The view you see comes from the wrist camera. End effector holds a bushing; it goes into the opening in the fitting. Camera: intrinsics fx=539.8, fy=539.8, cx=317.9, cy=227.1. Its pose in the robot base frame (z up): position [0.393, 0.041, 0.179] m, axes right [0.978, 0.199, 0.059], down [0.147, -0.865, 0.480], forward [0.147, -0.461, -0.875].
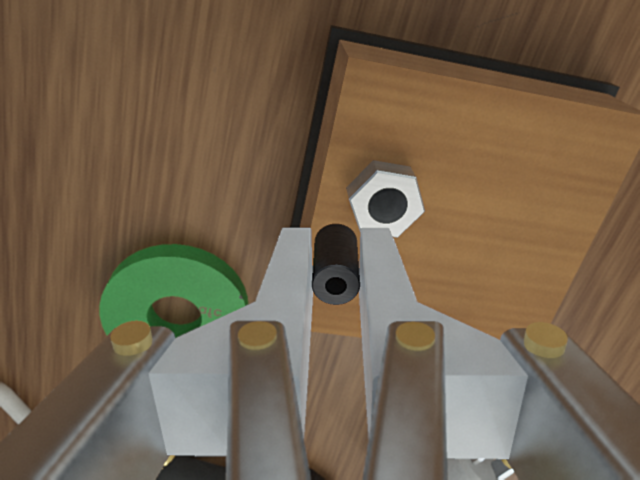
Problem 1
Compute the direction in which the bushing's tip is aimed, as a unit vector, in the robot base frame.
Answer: [0.08, 0.02, -1.00]

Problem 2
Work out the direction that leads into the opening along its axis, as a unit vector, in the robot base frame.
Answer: [0.00, 0.00, -1.00]

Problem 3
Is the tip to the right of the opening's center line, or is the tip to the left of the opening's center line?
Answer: left

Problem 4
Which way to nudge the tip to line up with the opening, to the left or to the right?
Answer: right

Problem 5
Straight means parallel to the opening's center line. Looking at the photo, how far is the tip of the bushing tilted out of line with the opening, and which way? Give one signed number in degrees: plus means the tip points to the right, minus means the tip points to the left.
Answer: 5°

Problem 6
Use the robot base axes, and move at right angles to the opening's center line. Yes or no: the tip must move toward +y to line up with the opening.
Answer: yes

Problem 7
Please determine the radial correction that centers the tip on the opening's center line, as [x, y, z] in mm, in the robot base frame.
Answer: [12.3, 3.1, 0.0]

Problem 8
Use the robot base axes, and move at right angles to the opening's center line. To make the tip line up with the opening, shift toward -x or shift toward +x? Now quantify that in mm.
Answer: 12.3 mm +x

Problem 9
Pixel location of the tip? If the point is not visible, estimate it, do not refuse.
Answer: [335, 242]

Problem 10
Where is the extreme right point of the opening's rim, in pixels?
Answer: [407, 200]

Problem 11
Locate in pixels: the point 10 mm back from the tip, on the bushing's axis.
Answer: [335, 270]

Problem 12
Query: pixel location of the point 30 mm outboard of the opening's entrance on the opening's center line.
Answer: [417, 284]

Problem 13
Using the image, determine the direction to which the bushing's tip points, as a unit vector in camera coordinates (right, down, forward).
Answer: [0.03, -0.48, 0.87]

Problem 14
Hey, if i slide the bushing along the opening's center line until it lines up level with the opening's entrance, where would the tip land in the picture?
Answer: [330, 210]
